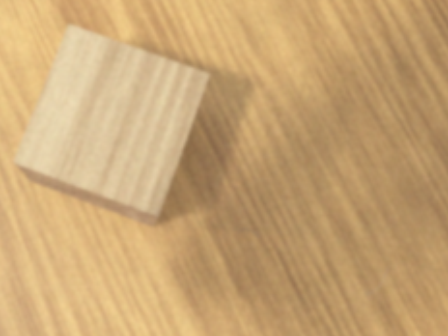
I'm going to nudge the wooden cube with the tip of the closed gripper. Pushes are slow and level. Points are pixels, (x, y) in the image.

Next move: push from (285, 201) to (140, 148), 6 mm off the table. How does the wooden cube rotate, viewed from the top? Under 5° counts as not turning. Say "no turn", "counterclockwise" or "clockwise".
no turn
